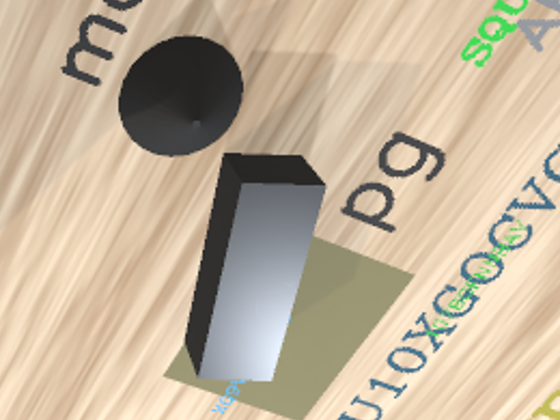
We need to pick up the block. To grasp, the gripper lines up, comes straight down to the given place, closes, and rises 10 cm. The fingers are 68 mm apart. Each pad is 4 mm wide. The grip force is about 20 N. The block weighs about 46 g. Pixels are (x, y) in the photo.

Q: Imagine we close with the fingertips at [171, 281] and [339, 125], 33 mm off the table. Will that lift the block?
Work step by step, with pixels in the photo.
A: Way in: clear.
Between the pads: nothing. They close 8 mm short of it.
Answer: No
